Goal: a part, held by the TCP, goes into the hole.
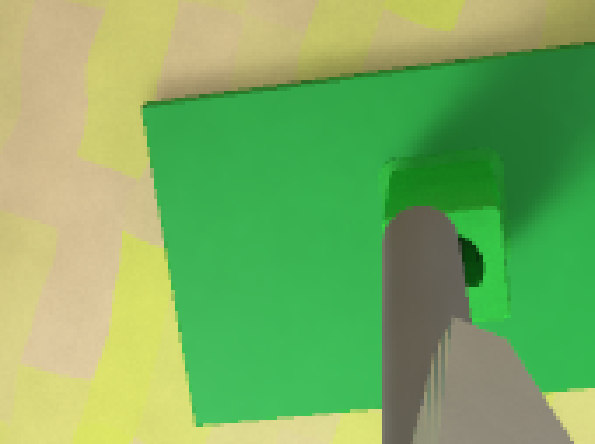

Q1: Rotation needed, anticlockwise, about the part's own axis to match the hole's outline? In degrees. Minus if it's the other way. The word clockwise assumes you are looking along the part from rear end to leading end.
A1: 31.8
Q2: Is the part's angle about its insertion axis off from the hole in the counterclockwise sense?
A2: No.
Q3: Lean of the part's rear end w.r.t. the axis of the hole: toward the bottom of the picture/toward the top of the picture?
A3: down
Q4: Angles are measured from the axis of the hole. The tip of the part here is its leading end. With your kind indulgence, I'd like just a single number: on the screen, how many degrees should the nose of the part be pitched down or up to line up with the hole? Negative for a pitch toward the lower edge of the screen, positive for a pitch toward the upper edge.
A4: -3.6°
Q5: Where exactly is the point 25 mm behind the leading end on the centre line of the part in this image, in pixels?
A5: (424, 294)
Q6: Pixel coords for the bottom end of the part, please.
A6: (420, 241)
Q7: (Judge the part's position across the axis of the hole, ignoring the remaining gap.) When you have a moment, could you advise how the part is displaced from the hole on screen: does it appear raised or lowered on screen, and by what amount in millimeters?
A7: Raised, 7.3 mm
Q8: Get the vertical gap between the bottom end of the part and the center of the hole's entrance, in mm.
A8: 10.7
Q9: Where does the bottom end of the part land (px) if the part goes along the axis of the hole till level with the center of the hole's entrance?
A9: (420, 225)
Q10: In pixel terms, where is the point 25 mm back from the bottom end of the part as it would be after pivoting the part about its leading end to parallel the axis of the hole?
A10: (418, 284)
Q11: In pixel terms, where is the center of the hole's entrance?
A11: (447, 268)
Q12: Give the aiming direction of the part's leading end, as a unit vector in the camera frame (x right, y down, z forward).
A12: [0.10, -0.37, 0.92]
